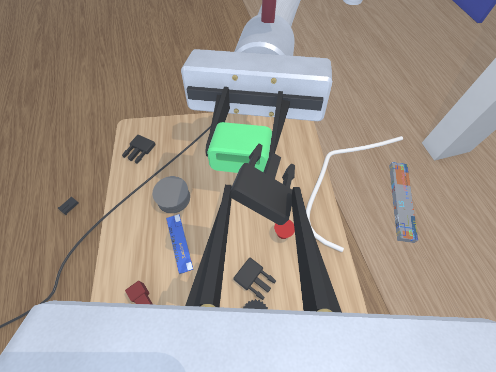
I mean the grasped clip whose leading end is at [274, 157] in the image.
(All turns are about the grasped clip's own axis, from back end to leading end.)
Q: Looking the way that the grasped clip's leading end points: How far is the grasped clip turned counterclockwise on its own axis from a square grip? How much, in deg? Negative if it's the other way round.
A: -27

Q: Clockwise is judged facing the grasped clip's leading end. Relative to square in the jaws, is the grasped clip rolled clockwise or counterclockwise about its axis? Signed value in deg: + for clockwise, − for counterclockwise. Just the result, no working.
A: -27

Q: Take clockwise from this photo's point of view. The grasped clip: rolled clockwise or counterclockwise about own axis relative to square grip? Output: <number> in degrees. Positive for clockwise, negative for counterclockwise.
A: 27

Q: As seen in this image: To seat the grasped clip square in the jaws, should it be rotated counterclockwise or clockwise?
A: Counterclockwise
